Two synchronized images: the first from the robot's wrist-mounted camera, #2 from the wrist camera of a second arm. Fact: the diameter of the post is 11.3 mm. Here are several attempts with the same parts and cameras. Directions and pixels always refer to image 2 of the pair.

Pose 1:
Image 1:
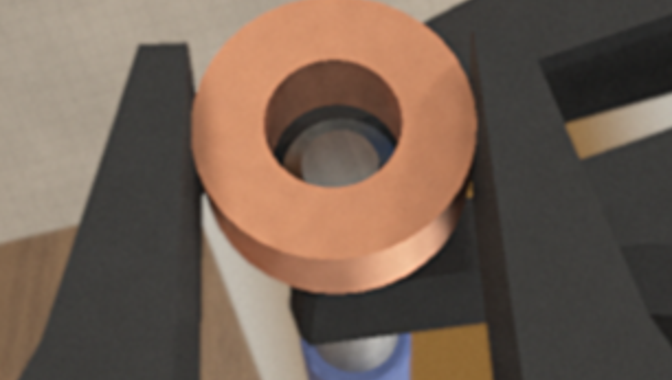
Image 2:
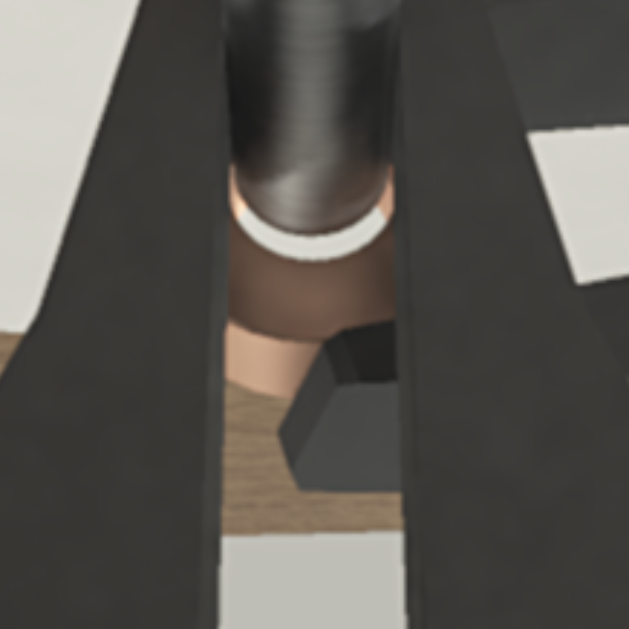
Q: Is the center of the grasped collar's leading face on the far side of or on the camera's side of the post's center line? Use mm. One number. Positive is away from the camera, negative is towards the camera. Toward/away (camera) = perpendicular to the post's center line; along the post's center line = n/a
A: +0.4
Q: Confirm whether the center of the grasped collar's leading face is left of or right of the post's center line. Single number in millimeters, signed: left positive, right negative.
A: -0.1
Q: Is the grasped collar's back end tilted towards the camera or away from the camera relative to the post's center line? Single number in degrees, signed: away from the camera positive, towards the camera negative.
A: -0.2
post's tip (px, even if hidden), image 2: [311, 180]
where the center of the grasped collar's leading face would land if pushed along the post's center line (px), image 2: [312, 175]

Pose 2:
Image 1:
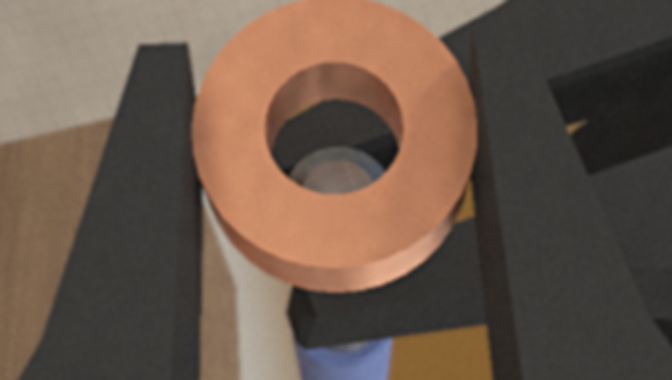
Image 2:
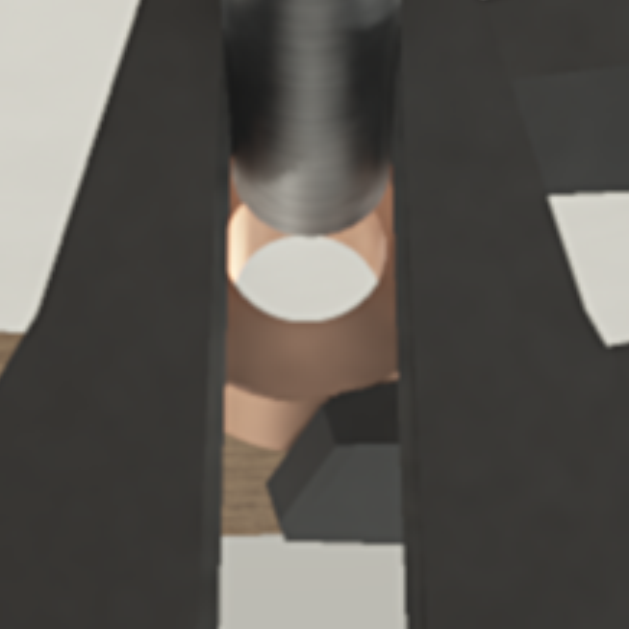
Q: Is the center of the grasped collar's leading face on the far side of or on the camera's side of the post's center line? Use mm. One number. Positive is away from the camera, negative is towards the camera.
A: 0.0
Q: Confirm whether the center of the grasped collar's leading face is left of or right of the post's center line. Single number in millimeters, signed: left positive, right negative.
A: +0.4
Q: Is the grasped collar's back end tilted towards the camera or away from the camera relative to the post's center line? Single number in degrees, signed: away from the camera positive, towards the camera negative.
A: +0.1
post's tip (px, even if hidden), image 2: [311, 180]
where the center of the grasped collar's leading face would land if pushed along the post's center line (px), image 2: [305, 180]

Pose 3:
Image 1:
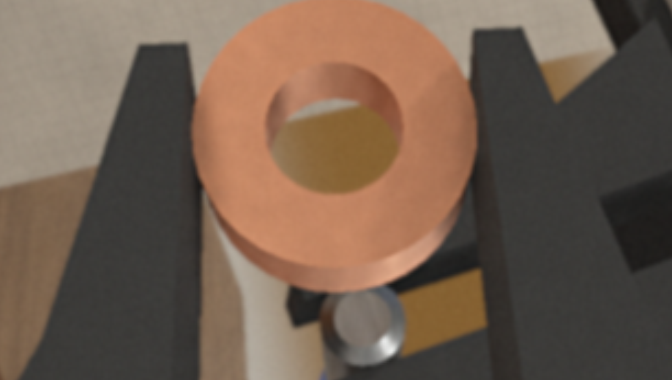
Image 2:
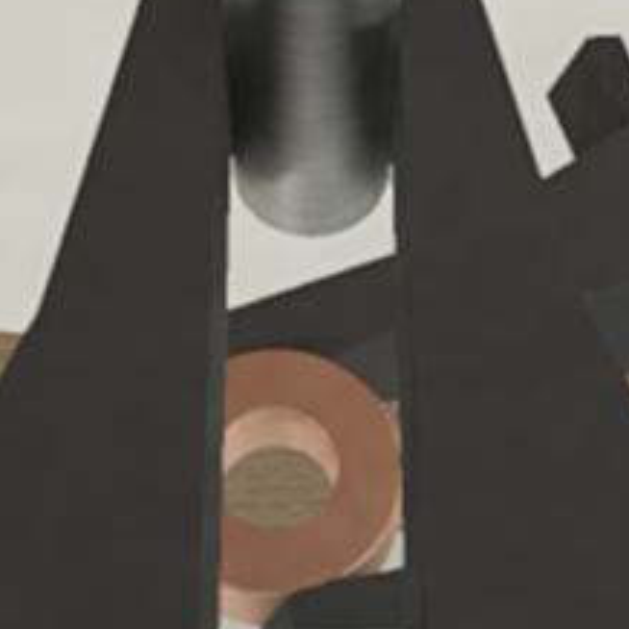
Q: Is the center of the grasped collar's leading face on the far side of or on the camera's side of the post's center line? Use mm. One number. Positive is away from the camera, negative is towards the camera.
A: +1.6
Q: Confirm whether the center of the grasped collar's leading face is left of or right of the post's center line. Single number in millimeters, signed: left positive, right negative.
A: +3.6
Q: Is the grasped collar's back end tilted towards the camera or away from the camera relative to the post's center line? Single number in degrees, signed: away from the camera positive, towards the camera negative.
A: 0.0
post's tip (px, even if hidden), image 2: [311, 180]
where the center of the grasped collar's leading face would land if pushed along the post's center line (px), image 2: [261, 162]

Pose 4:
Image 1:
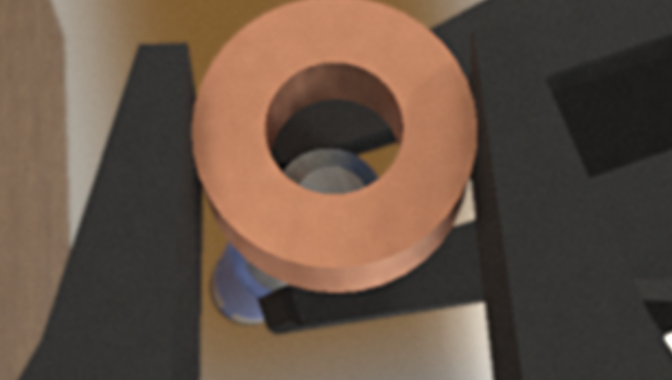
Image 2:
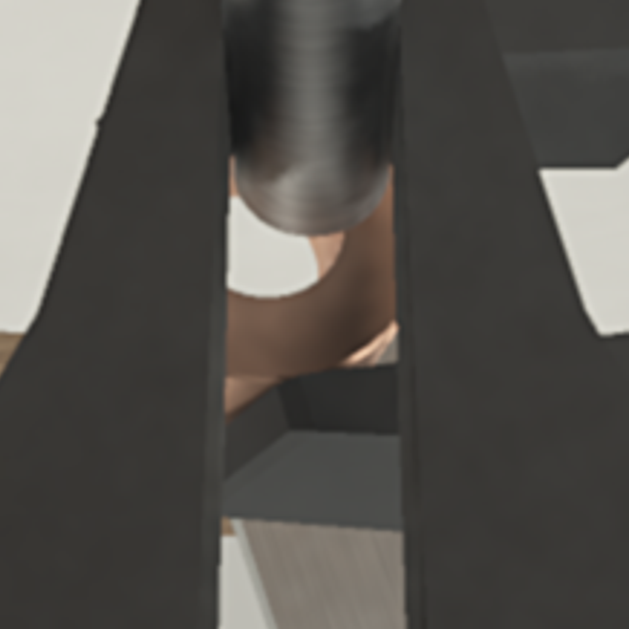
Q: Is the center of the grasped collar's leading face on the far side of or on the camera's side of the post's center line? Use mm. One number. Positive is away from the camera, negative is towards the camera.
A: -1.2
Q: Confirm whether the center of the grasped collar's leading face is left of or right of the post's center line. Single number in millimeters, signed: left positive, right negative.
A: +3.6
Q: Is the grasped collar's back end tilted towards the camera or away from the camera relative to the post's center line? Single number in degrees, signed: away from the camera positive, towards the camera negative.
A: +3.7
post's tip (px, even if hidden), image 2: [311, 180]
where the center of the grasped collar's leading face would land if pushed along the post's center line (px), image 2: [261, 196]

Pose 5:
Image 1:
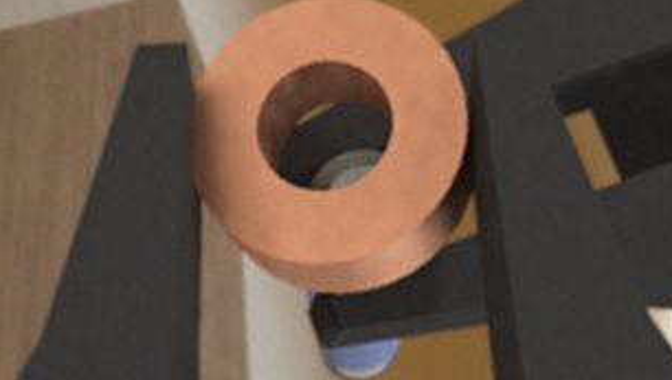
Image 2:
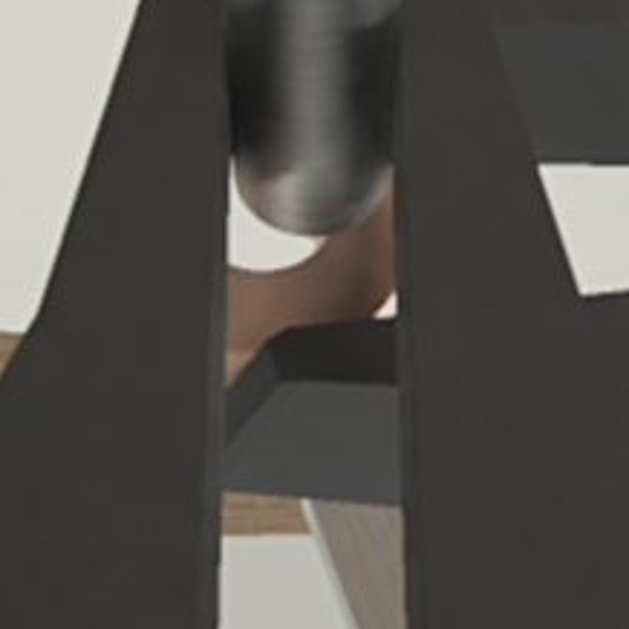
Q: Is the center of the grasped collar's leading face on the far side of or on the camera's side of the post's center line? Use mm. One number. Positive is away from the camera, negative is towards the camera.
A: +0.8
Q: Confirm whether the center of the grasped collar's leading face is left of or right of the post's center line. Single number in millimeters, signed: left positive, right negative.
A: +3.9
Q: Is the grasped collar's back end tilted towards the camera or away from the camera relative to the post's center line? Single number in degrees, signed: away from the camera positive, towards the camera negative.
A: +6.6
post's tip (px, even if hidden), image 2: [311, 180]
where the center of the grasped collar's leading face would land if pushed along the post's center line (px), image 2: [257, 172]
